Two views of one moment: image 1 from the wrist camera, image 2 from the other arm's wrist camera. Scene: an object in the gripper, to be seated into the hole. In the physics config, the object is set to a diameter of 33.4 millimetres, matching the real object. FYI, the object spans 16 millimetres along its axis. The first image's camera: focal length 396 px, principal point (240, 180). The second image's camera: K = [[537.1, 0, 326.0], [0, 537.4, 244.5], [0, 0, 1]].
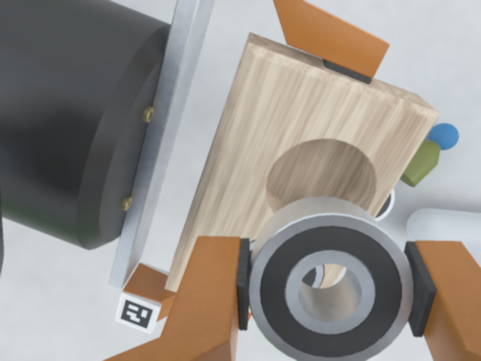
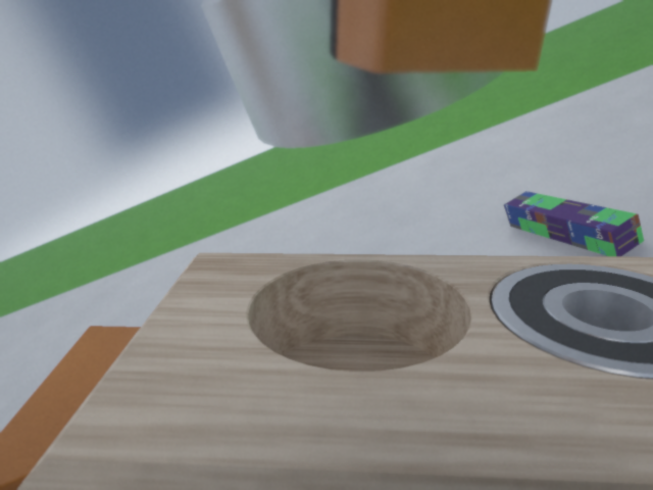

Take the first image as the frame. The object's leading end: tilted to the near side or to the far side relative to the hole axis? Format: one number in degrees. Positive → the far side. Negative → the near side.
19

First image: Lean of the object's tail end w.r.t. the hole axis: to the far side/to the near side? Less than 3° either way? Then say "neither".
Near side

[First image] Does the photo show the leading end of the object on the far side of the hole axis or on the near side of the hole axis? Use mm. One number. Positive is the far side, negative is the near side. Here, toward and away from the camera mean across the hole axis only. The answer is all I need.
0

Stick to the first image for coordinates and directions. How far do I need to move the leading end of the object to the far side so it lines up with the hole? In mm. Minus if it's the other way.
0

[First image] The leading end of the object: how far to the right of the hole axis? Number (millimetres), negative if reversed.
-5

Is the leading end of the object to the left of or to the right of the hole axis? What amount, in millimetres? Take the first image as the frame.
Left, 5 mm
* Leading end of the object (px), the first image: (320, 263)
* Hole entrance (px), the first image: (320, 189)
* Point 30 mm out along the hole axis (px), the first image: (337, 250)
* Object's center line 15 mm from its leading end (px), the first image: (329, 291)
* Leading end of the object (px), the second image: (379, 85)
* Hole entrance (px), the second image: (358, 304)
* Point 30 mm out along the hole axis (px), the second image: (358, 108)
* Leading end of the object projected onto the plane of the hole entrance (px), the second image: (376, 317)
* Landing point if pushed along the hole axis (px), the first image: (305, 193)

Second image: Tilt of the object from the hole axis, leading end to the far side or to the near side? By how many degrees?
Far side, 9°

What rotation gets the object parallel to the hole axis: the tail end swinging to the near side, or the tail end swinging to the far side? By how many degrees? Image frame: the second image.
Far side, 9°
